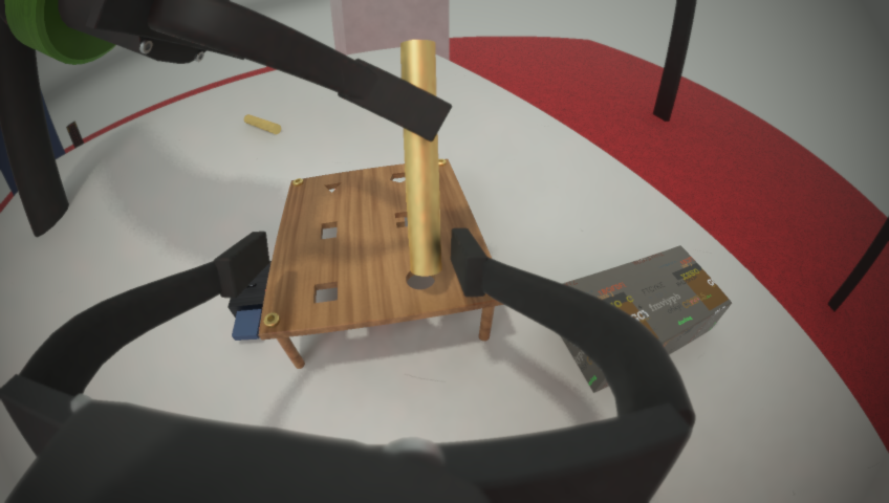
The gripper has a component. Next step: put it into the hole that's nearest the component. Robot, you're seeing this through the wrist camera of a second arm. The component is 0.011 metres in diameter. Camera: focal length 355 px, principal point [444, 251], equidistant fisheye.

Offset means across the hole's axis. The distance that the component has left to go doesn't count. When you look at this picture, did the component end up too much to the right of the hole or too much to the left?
right
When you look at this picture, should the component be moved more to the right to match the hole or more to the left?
left
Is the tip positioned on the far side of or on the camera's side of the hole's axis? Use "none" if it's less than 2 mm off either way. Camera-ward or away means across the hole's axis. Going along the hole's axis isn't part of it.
Camera's side
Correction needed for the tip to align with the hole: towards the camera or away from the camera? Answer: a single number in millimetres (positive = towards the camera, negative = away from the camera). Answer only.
-5.8
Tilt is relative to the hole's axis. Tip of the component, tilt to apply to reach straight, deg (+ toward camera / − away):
-22.2°
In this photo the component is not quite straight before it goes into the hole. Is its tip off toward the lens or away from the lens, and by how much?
Toward the lens, 22.2°
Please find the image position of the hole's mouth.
[420, 278]
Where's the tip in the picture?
[426, 269]
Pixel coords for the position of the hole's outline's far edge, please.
[419, 267]
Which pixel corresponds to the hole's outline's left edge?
[405, 279]
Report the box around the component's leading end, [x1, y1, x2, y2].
[410, 263, 441, 276]
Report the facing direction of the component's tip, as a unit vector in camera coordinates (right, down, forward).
[0.02, 0.93, 0.36]
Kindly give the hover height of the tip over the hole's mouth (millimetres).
10.7
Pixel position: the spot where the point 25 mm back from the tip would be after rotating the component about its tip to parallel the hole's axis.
[422, 212]
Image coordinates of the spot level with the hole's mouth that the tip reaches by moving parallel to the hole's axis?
[427, 289]
